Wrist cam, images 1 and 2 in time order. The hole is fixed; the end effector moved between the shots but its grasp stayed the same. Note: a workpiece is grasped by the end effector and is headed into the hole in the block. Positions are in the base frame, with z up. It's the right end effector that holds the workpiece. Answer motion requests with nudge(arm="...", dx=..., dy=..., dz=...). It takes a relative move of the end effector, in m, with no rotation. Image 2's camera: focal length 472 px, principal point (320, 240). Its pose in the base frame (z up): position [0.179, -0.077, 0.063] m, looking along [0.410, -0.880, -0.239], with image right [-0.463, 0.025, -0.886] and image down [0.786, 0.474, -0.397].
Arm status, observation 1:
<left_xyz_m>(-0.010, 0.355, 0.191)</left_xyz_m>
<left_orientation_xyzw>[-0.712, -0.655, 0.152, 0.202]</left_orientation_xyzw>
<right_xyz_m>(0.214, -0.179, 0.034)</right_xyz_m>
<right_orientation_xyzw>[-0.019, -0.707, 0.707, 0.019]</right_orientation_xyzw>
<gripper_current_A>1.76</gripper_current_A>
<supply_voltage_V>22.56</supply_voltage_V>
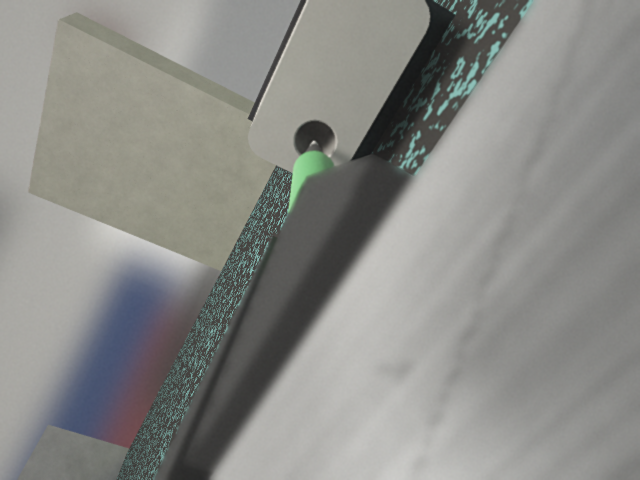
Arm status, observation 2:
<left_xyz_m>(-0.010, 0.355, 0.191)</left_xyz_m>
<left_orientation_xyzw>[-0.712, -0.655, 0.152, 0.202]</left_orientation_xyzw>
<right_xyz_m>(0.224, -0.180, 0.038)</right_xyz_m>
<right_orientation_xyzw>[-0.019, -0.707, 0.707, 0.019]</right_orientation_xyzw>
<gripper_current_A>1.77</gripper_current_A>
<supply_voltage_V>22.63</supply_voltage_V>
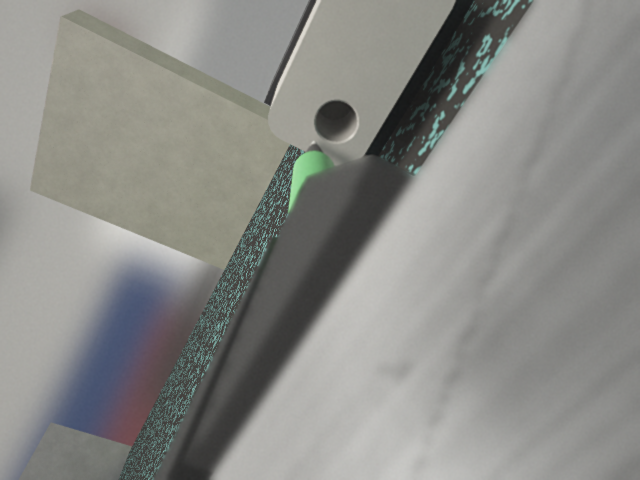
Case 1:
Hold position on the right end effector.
nudge(arm="right", dx=0.000, dy=0.000, dz=0.000)
